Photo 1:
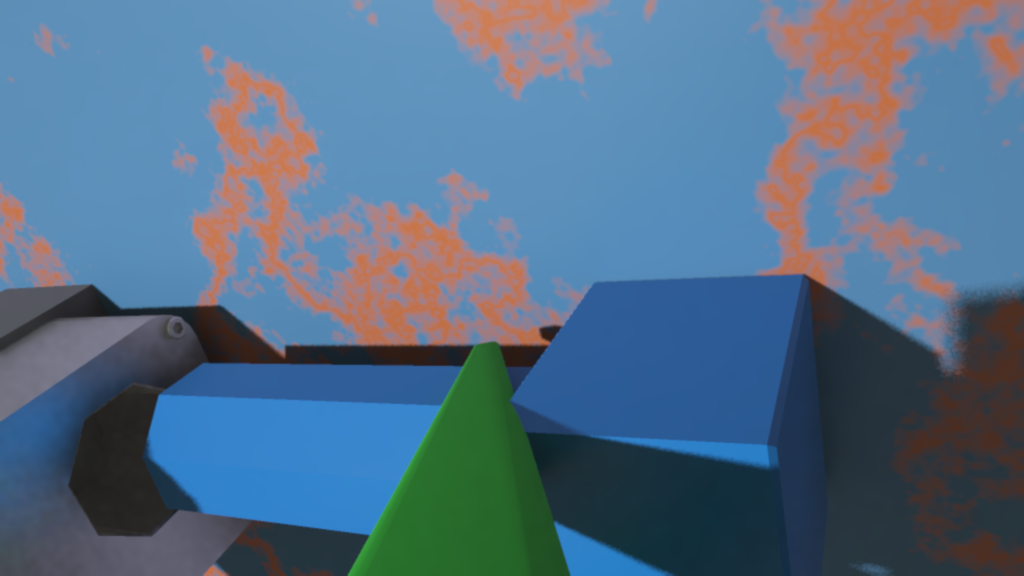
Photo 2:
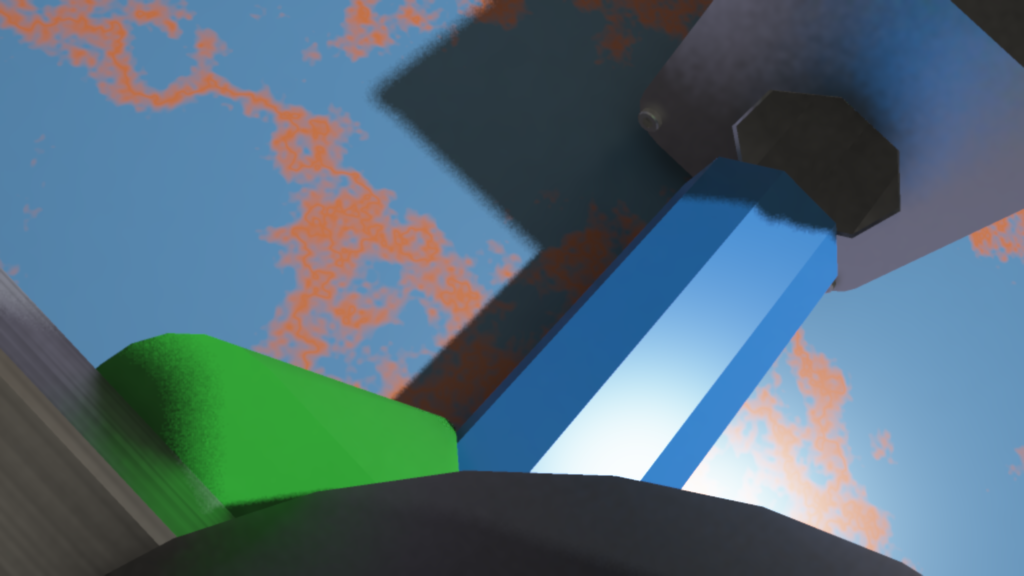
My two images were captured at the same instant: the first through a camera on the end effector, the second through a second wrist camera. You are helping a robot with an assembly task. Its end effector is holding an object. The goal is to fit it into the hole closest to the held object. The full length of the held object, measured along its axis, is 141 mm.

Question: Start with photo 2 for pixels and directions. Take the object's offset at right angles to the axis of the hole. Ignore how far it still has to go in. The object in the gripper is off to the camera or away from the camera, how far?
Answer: Away from the camera, 8.6 mm.
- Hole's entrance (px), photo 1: [142, 460]
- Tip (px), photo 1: [208, 438]
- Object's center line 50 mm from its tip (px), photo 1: [370, 450]
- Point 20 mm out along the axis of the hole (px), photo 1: [200, 465]
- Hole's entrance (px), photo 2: [812, 166]
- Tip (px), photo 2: [758, 228]
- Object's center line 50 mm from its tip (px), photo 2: [624, 390]
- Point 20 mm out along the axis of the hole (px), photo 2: [765, 224]
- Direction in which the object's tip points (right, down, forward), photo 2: [0.64, -0.65, 0.41]
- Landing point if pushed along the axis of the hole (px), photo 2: [792, 186]
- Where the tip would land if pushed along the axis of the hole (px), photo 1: [166, 435]
